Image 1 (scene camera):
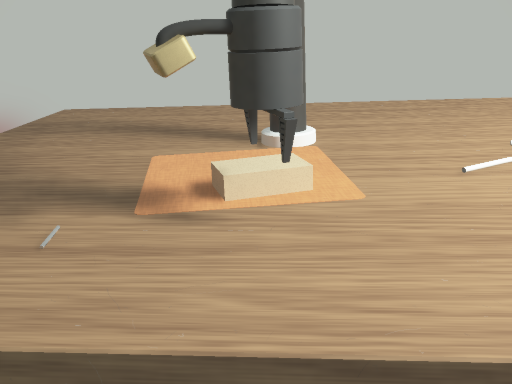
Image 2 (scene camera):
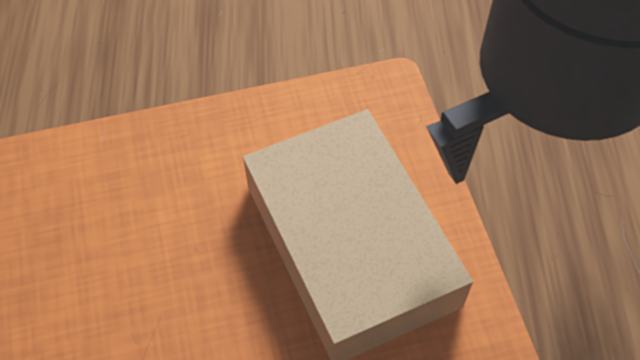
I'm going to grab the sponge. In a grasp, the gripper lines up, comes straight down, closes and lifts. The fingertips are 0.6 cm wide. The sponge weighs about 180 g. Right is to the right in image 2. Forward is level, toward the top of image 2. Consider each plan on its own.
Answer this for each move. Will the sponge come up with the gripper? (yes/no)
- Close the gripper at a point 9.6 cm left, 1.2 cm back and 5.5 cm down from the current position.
yes
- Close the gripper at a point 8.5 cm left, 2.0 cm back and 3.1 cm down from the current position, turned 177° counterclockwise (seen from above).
no
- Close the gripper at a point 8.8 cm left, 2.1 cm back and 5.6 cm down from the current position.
yes
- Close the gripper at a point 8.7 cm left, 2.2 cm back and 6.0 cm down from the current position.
yes
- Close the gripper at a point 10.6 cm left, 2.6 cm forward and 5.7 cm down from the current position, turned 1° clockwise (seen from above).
yes
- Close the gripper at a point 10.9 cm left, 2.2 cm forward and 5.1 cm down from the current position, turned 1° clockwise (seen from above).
yes
